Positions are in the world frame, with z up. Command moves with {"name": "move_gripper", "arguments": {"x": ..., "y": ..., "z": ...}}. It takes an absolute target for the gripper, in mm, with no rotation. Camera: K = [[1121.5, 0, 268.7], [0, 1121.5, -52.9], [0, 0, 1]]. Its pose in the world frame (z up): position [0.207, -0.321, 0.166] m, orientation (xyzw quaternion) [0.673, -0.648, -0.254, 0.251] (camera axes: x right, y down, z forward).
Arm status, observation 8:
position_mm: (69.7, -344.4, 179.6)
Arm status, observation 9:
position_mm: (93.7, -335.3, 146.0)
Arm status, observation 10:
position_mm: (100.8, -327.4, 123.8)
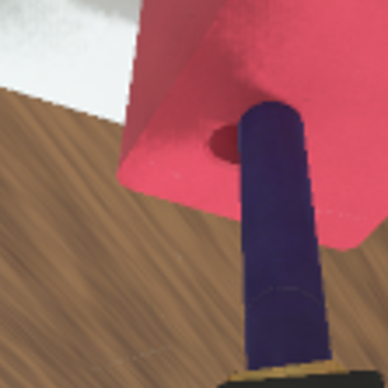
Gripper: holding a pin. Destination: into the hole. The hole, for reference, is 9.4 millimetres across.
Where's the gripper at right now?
(100.8, -327.4, 123.8)

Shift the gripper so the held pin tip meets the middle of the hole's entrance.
{"name": "move_gripper", "arguments": {"x": 94.5, "y": -323.4, "z": 122.5}}

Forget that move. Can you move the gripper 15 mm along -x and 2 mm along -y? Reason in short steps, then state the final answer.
Now at (100.8, -327.4, 123.8)
Move by (-15.0, -2.0, 0.0)
x: 100.8 - 15.0 = 85.8
y: -327.4 - 2.0 = -329.4
z: 123.8 + 0.0 = 123.8
Answer: {"name": "move_gripper", "arguments": {"x": 85.8, "y": -329.4, "z": 123.8}}

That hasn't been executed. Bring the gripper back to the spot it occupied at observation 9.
{"name": "move_gripper", "arguments": {"x": 93.7, "y": -335.3, "z": 146.0}}
